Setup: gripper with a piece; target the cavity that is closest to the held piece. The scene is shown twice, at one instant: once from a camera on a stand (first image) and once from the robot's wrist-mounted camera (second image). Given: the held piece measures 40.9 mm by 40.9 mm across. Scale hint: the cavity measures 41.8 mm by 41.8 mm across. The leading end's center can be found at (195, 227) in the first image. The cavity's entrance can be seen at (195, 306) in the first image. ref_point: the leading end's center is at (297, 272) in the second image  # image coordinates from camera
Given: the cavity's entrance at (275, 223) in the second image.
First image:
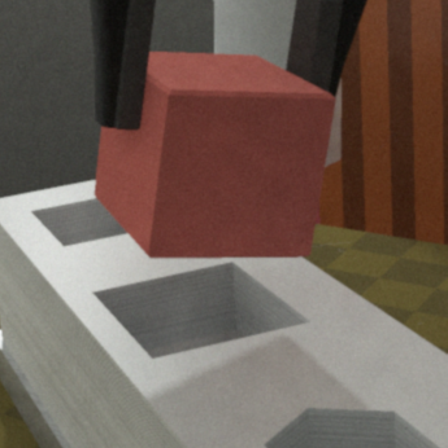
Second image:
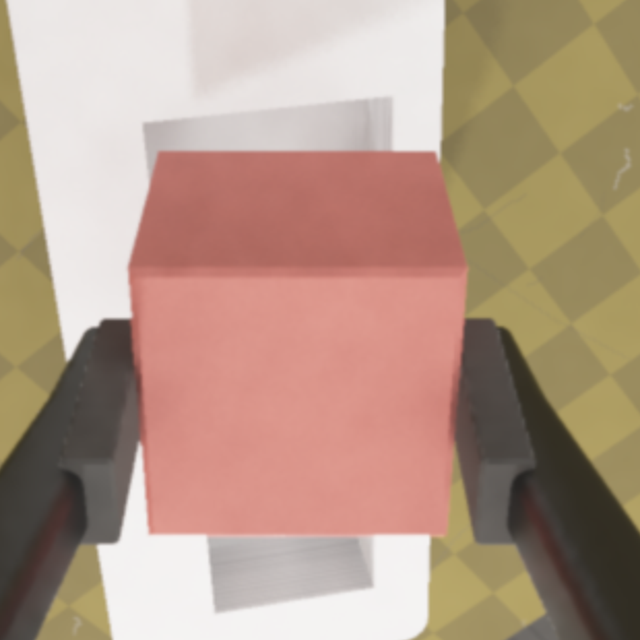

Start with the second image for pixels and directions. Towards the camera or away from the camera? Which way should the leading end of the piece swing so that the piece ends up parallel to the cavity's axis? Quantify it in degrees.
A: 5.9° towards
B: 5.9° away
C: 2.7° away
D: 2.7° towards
A
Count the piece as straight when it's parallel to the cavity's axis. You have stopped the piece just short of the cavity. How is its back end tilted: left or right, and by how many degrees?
Left, 9.4°
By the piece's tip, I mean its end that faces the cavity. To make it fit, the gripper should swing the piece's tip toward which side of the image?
Left
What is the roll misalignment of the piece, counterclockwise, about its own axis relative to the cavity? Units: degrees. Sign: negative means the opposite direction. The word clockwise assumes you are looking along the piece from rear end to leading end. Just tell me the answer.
-2.4
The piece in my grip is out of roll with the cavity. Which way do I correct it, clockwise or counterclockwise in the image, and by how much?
Counterclockwise, by 2.4°.
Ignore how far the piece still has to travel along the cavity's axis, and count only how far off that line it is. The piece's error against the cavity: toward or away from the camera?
Toward
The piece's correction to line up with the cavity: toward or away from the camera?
Away
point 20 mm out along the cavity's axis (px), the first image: (190, 234)
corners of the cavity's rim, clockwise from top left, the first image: (91, 292), (232, 261), (311, 321), (152, 358)
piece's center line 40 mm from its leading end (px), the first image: (217, 72)
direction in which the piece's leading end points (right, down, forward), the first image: [-0.08, 0.97, 0.25]
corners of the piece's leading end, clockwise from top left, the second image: (165, 154), (428, 154), (415, 378), (178, 378)
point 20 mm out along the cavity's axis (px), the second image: (297, 278)
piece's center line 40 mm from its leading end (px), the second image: (297, 412)
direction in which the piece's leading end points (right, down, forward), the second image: [0.00, -0.50, 0.86]
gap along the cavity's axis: 23 mm
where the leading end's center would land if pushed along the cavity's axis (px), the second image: (272, 208)
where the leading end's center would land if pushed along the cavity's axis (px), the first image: (201, 310)
